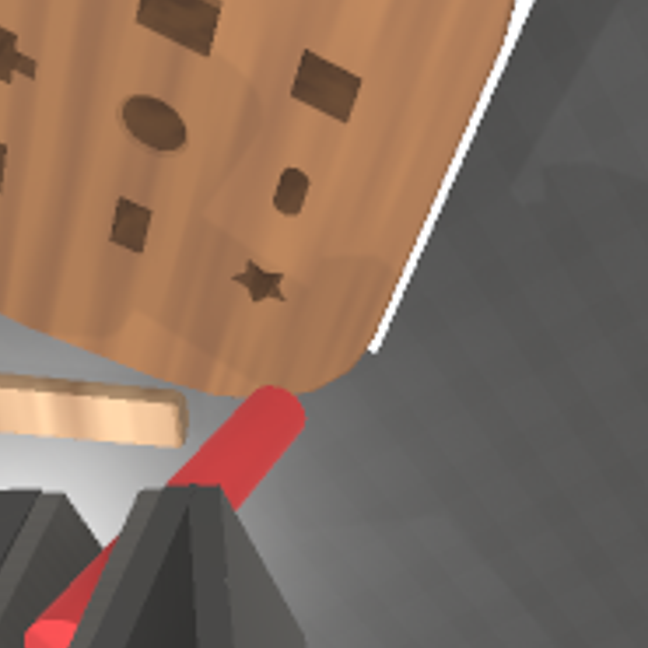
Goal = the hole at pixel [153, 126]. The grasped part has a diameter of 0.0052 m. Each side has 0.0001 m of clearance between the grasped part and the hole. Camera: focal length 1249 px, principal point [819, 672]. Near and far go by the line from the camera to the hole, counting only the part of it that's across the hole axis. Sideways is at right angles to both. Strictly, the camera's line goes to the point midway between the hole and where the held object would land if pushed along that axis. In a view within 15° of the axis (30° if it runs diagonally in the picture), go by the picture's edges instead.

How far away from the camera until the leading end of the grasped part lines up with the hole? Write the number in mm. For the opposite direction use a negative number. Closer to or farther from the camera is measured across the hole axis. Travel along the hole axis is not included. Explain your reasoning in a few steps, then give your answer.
Tip at [276, 412], hole at [153, 126]
Gap along the axis ≈ 21.6 mm
Pushed straight in, it lands at [331, 268]
Its miss has a component of 39.4 px farther from the camera
Scale that way ≈ 7.95 px/mm
Offset = 39.4 / 7.95 = 5.0 mm
So: -5.0

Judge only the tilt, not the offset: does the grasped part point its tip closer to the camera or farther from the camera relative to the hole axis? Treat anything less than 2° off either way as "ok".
Farther

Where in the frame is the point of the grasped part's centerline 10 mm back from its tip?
[235, 459]

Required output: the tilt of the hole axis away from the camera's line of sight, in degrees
39°

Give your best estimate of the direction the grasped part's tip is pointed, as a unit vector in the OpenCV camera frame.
[0.00, -0.57, 0.82]

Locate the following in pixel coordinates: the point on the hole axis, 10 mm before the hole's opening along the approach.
[117, 188]

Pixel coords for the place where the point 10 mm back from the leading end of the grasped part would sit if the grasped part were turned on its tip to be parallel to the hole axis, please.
[247, 490]
